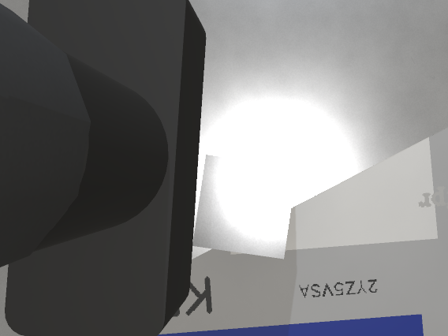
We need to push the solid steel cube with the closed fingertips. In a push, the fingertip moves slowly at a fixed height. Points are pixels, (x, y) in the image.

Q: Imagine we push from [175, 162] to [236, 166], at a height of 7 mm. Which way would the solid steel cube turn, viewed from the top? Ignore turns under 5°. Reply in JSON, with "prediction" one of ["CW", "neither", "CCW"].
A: {"prediction": "CW"}
